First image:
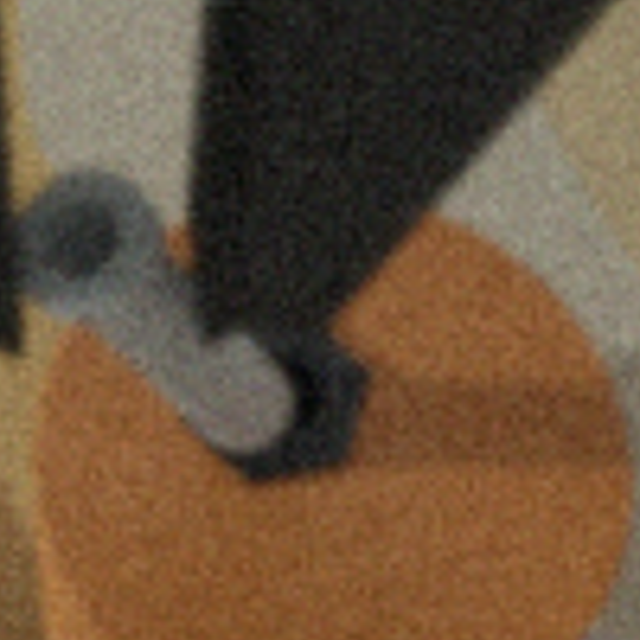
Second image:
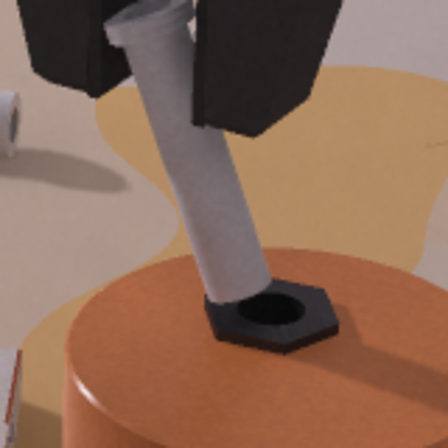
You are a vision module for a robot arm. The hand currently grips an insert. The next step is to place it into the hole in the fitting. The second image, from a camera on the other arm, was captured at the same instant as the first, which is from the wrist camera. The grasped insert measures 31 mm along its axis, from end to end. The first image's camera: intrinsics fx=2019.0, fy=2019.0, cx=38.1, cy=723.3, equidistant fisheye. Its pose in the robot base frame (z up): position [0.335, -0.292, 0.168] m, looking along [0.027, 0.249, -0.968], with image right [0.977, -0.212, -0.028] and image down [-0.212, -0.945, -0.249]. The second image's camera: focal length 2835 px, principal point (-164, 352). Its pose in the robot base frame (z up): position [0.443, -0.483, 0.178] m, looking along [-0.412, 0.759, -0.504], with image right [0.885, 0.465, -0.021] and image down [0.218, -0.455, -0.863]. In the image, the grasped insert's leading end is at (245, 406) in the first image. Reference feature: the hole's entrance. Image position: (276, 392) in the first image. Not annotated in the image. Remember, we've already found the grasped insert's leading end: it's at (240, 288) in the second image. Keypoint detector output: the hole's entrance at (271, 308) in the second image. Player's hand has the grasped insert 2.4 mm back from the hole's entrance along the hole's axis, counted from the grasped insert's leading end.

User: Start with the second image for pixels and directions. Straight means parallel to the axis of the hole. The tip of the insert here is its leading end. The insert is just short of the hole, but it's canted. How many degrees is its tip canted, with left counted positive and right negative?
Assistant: -20°

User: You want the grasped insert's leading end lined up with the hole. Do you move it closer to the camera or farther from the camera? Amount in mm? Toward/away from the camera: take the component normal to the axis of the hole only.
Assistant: Farther, 0.5 mm

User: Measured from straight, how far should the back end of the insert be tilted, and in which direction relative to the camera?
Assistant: 9°, toward the camera

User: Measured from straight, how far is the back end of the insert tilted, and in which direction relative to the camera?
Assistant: 9°, away from the camera
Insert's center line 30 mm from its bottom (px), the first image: (87, 246)
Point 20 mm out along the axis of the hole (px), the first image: (302, 266)
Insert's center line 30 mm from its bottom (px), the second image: (150, 19)
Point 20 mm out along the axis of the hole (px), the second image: (282, 134)
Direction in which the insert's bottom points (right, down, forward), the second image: [0.34, 0.89, 0.30]
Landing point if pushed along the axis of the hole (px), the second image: (239, 309)
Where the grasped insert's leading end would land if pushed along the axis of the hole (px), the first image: (243, 419)
